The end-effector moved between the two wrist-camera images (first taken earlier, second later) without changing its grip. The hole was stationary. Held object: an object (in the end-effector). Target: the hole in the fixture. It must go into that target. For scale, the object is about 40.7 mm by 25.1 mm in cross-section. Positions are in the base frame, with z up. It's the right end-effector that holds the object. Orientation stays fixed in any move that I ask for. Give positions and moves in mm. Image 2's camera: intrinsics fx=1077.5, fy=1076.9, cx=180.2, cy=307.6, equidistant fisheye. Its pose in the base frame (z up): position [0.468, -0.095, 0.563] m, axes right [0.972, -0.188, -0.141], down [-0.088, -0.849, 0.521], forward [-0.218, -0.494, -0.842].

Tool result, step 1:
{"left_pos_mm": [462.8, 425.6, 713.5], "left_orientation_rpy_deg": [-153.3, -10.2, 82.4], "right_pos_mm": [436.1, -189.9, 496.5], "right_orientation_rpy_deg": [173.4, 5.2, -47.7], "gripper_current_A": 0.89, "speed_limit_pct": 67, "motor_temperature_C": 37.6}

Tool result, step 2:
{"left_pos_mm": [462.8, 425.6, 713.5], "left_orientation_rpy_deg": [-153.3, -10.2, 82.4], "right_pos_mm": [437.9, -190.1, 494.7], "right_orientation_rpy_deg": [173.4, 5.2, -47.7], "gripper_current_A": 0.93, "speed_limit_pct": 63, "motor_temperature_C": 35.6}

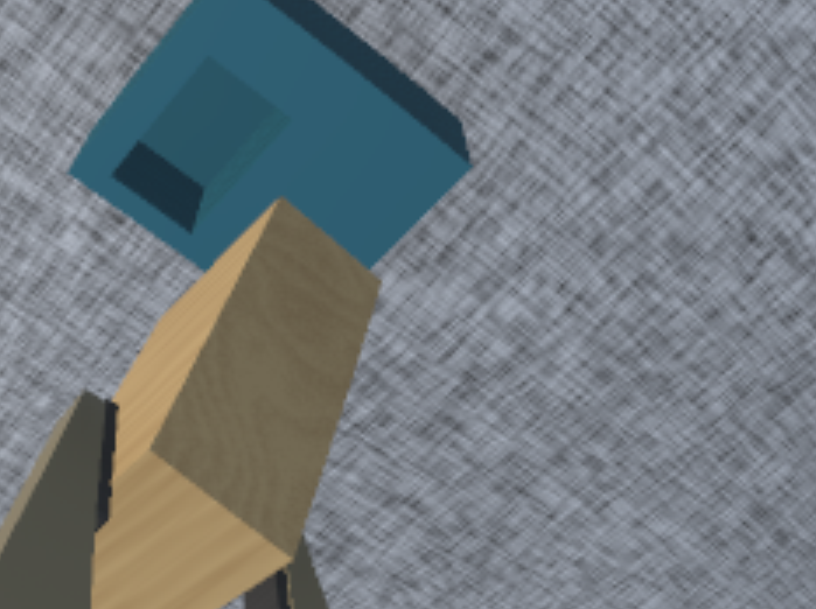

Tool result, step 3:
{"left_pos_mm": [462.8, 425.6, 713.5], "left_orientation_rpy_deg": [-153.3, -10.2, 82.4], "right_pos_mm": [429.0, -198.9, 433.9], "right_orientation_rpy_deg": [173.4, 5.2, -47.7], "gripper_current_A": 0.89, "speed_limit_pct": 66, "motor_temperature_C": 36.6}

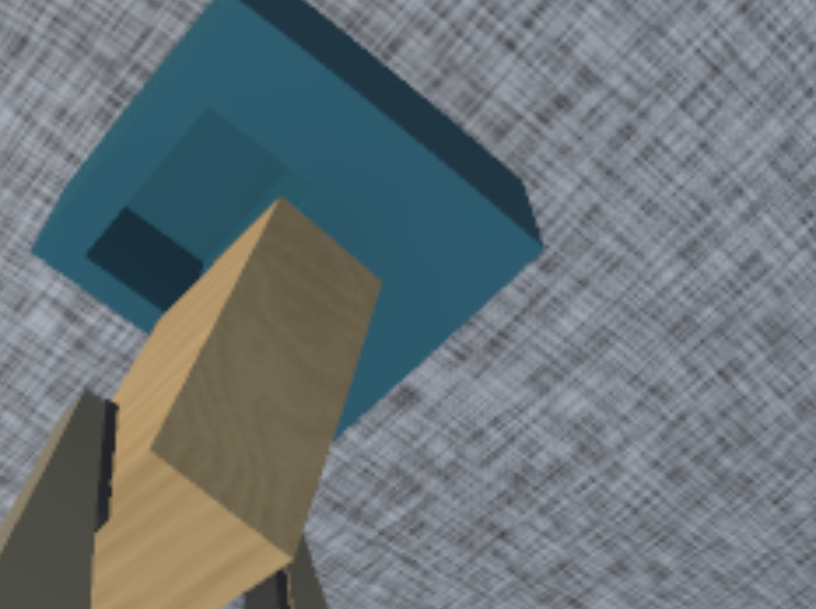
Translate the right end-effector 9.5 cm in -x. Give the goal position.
[334.0, -198.9, 433.9]

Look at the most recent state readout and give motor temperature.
36.6 C
